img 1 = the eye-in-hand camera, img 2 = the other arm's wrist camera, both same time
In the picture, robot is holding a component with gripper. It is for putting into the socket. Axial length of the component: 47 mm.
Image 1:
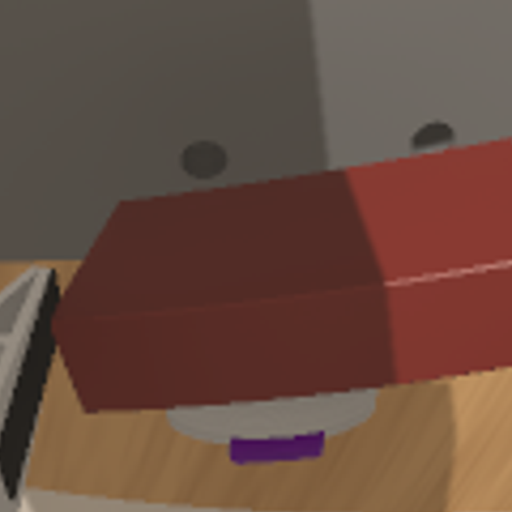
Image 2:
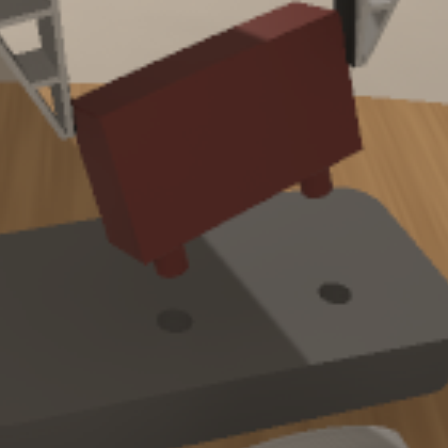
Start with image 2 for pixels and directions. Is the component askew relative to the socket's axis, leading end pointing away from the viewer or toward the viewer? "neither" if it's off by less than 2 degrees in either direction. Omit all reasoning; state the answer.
toward
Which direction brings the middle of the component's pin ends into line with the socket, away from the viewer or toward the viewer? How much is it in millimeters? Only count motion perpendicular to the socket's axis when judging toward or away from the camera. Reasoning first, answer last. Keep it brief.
Image 2: leading end at [247, 229], socket at [257, 306]
Image 1: leading end at [326, 190], socket at [320, 151]
Let g be the gap along the axis, d the offset away from image 2's camera, and s the offset to the right in image 2
s ≈ -5.3 mm
In image 2 it looks 18.2 mm out along the axis: 0.78 g + 0.63 d + 0.01 s = 18.2
In image 1 it looks 6.6 mm out along the axis: 0.6 g - 0.58 d + 0.54 s = 6.6
Solving: g = 19.9 mm, d = 4.3 mm
Final answer: toward, 4.3 mm
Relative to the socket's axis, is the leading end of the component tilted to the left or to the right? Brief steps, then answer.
Leading end at [247, 229]
30 mm back along its center line: [222, 119]
If it were straight, that would be at [263, 122]
The difference has a component of 41.8 px to the left
At about 4.41 px/mm, that's 41.8 / 4.41 = 9.5 mm
Its rear end leans asin(9.5 / 30) = 18° that way, so its leading end points to the right
Final answer: right
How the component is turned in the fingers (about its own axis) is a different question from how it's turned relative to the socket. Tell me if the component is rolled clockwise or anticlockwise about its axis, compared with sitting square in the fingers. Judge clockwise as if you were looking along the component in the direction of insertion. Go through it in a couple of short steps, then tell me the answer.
Across its leading end, its midline runs from [159, 277] to [329, 185]
Square in the fingers, that would run from [148, 267] to [342, 193]
So it's rolled about 14° anticlockwise
Final answer: anticlockwise
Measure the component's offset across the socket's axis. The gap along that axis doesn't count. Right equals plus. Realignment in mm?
5.3 mm
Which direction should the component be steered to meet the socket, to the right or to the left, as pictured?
It should be steered to the right.
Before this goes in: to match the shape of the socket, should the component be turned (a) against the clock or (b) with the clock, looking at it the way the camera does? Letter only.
b
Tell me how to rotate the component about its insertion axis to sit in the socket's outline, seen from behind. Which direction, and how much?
Clockwise, 13 degrees
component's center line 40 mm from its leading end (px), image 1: [300, 321]
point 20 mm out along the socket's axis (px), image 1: [339, 217]
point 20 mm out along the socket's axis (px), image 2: [268, 242]
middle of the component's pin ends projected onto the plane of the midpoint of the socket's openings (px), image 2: [238, 292]
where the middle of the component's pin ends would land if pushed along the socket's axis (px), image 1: [308, 125]
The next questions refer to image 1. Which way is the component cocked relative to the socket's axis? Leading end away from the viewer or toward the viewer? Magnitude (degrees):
away, 15 degrees
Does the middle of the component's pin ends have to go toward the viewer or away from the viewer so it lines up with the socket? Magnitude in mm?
away, 6.8 mm
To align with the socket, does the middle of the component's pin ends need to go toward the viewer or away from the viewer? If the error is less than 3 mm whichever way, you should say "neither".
away
